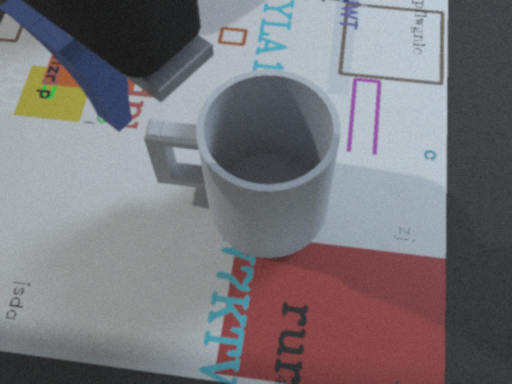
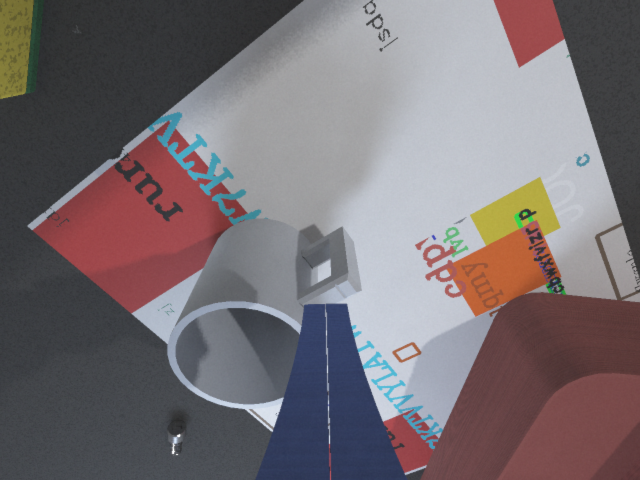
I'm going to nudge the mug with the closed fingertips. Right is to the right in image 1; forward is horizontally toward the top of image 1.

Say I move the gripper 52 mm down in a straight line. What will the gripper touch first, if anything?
Nothing
